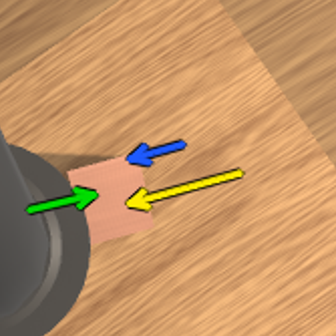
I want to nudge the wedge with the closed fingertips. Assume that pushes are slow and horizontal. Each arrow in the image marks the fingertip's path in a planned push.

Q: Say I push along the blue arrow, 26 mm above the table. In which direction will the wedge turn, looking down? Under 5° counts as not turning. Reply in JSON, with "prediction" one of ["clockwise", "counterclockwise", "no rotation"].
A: {"prediction": "counterclockwise"}
